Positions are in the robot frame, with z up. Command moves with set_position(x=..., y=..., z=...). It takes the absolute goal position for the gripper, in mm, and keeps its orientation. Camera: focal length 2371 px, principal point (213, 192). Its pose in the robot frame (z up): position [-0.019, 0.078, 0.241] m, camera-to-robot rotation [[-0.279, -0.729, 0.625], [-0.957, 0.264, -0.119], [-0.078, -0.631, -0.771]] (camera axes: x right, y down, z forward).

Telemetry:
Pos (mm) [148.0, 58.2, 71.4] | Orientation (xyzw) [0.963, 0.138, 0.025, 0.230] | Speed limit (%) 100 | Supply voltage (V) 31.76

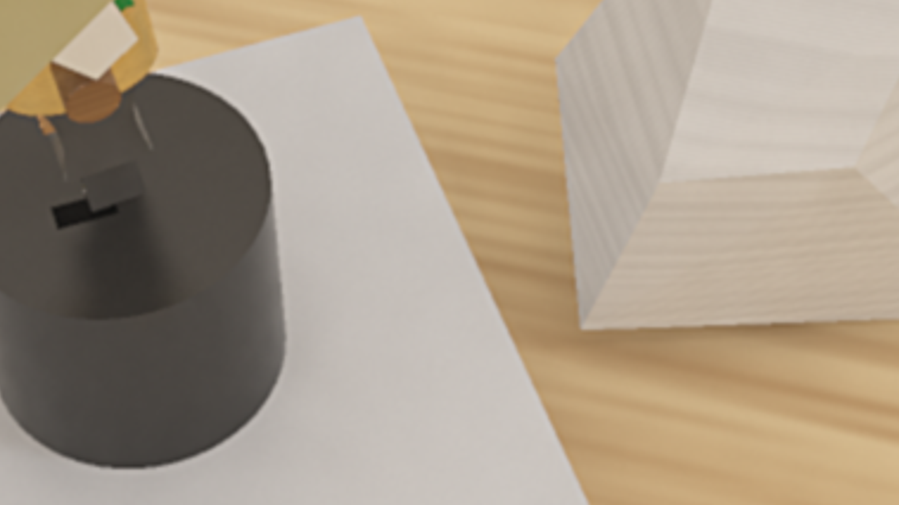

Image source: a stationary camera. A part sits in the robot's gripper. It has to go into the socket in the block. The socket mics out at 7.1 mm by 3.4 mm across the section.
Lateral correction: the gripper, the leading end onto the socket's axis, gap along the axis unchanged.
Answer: set_position(x=147.6, y=62.0, z=71.4)
